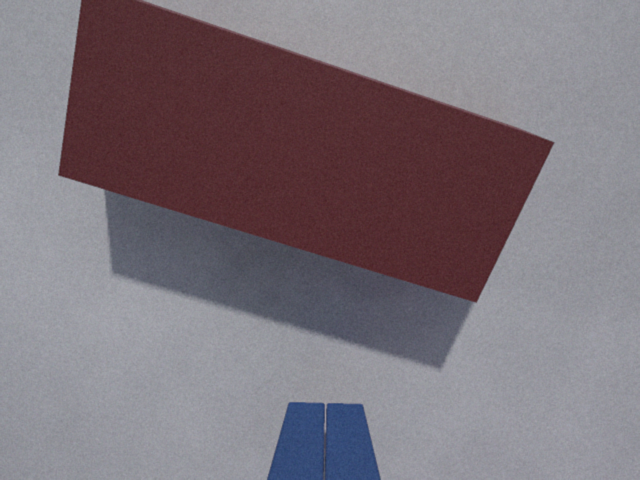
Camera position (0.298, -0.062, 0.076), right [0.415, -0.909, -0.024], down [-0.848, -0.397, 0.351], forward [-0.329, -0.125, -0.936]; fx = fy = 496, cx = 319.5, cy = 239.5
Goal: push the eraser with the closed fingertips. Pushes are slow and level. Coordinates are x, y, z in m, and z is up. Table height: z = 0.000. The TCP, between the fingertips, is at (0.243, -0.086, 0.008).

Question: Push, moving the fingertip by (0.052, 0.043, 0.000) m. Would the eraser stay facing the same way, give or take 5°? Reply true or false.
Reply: false

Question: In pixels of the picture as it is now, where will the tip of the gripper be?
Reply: (189, 11)

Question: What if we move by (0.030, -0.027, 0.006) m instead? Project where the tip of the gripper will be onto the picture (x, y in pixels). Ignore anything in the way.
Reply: (575, 374)

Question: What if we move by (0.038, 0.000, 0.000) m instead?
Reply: (433, 244)
